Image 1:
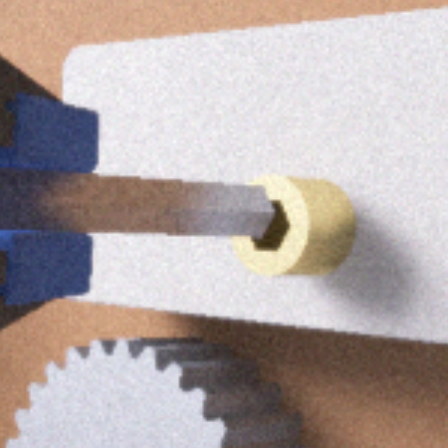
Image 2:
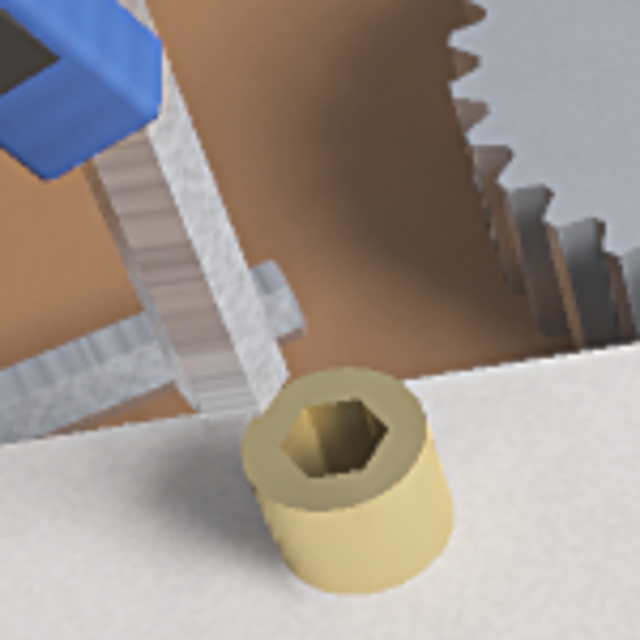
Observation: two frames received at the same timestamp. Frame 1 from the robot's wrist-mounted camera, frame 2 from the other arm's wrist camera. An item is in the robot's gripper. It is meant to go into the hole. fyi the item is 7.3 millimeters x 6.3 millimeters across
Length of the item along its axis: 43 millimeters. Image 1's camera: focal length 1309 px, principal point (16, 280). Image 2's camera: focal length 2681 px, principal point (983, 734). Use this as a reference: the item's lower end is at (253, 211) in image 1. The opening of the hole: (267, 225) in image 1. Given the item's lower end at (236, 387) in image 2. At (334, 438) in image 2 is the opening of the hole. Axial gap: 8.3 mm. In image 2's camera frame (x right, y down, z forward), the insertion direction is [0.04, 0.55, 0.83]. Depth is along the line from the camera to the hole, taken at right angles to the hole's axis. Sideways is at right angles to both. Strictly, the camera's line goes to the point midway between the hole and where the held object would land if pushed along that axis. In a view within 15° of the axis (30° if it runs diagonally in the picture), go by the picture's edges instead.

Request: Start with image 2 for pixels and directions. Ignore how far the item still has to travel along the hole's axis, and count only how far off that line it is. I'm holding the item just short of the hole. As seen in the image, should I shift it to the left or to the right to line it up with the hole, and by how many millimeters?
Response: To the right, 4.9 mm
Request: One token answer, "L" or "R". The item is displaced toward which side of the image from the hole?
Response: L
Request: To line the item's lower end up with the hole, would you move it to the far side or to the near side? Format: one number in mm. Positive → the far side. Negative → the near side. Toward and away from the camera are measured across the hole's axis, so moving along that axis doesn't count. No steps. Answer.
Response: 0.4
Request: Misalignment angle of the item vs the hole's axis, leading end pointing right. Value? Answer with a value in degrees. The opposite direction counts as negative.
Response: 0.0
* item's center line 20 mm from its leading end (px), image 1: (135, 205)
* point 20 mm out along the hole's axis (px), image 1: (157, 220)
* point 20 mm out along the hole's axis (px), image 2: (258, 236)
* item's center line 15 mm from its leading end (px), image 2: (170, 228)
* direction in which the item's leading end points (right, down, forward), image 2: [0.04, 0.55, 0.83]
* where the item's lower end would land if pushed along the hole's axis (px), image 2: (268, 466)
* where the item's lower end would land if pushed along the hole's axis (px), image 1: (297, 213)
